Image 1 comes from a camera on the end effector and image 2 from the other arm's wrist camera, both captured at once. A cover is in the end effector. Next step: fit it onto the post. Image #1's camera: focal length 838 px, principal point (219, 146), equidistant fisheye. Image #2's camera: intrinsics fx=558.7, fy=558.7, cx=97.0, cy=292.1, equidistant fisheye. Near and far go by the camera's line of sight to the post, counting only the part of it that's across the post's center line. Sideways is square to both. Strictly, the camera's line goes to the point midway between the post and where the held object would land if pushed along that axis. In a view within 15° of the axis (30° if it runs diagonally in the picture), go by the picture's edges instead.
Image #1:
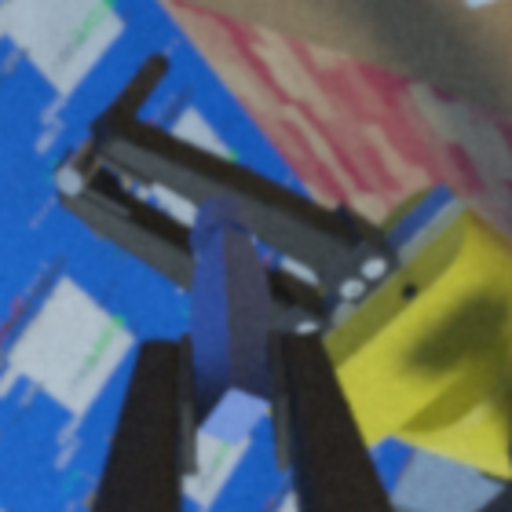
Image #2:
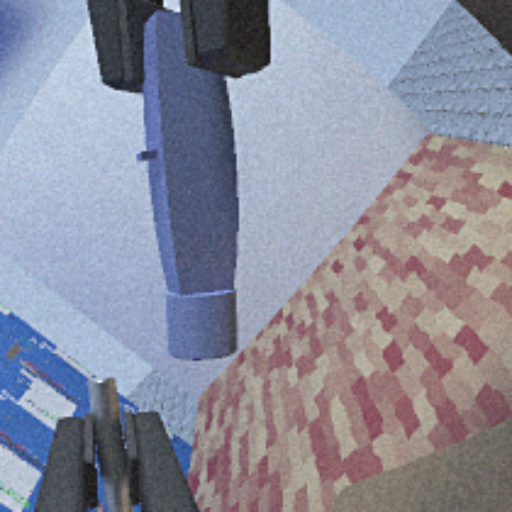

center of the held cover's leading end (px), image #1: (223, 222)
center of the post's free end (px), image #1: (69, 182)
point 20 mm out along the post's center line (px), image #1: (37, 224)
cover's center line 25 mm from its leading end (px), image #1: (227, 294)
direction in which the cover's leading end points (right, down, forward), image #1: [-0.02, -0.40, 0.91]
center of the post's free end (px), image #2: (100, 378)
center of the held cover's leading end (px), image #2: (203, 351)
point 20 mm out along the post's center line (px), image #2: (87, 285)
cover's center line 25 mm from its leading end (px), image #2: (194, 200)
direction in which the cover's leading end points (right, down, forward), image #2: [0.08, 0.99, 0.13]
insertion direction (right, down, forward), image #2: [0.14, 0.99, -0.02]
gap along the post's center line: 0.005 m
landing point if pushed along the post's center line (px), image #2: (207, 383)
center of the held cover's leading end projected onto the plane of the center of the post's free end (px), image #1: (226, 210)

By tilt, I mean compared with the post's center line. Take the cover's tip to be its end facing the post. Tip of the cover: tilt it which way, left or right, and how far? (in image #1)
9.2° to the right

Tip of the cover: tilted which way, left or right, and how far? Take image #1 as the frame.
9.2° to the left
